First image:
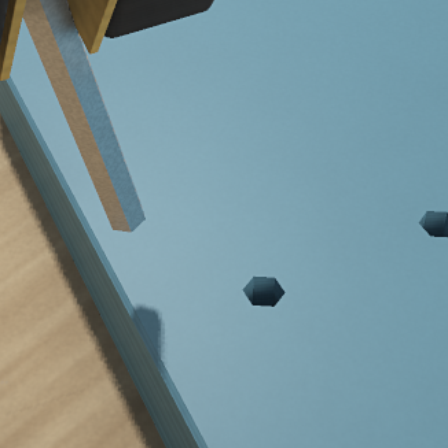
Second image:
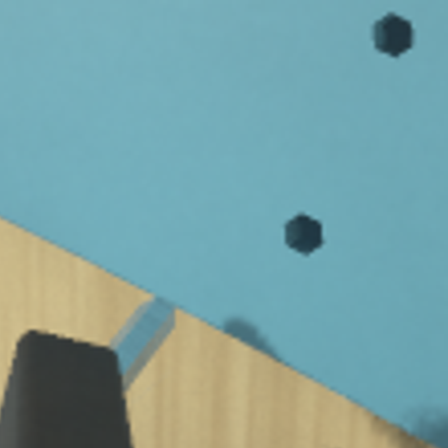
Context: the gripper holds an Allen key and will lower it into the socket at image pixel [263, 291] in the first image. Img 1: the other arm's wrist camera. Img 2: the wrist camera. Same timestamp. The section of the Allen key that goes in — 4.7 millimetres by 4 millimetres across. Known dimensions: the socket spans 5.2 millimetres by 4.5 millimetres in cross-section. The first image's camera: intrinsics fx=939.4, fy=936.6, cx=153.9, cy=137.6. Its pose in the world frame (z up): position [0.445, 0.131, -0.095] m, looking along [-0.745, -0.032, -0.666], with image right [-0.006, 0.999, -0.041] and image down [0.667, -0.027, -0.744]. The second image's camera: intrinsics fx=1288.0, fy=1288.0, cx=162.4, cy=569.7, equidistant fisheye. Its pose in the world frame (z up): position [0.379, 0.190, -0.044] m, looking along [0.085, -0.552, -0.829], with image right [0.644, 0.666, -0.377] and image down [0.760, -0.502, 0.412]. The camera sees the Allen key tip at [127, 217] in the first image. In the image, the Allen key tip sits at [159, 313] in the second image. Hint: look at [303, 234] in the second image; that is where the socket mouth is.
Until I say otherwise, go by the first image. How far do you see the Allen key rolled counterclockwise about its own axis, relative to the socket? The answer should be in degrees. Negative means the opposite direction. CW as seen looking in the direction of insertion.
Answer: -10
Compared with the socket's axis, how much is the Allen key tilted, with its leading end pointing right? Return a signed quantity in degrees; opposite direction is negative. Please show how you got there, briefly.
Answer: Leading end at [127, 217]
30 mm back along its center line: [59, 45]
If it were straight, that would be at [108, 4]
The difference has a component of 45.5 px left
At about 10.53 px/mm, that's 45.5 / 10.53 = 4.3 mm
Its back end leans asin(4.3 / 30) = 8° that way, so its leading end points right
Final answer: 8
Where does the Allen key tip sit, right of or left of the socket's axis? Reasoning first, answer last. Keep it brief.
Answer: Leading end at [127, 217], socket at [263, 291]
Gap along the axis ≈ 9.8 mm
Pushed straight in, it lands at [132, 271]
Its miss has a component of 131.3 px left
Scale that way ≈ 8.14 px/mm
Offset = 131.3 / 8.14 = 16.1 mm
Final answer: left
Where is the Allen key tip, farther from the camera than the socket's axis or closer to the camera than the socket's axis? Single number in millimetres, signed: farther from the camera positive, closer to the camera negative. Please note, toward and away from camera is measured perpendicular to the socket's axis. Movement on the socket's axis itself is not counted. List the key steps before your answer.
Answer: The first image: leading end at [127, 217], socket at [263, 291]
The second image: leading end at [159, 313], socket at [303, 234]
Let g be the gap along the axis, d the offset away from the first image's camera, and s the offset to the right in the first image
s ≈ -16.1 mm
In the first image it looks 7.3 mm out along the axis: 0.63 g + 0.77 d + 0.09 s = 7.3
In the second image it looks -1.3 mm across the axis (down is positive): -0.99 d - 0.12 s = -1.3
Solving: g = 9.9 mm, d = 3.3 mm
Final answer: 3.3
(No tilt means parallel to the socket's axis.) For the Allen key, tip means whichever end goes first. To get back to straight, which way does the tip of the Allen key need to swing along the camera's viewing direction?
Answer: Toward the camera
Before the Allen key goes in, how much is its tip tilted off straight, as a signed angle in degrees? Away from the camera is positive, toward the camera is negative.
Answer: +10°
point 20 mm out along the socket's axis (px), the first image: [270, 172]
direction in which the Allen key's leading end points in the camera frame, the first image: [0.19, 0.60, 0.78]
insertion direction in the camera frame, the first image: [0.04, 0.74, 0.67]
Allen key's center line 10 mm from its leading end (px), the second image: [126, 355]
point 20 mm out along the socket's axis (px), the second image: [248, 269]
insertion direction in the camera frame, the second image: [0.38, -0.41, 0.83]
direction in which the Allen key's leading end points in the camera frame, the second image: [0.35, -0.61, 0.71]
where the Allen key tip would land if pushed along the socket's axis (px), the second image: [189, 294]
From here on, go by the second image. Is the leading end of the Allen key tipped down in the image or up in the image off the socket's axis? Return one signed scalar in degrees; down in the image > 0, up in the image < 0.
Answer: -13
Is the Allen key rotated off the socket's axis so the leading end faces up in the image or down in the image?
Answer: up
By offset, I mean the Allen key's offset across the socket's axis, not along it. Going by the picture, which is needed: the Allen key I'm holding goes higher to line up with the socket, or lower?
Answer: higher
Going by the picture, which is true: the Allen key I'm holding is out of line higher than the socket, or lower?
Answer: lower
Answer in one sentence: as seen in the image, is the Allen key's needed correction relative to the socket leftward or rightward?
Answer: Its needed correction is rightward.
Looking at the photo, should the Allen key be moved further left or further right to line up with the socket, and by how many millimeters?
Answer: Further right, 14.0 mm
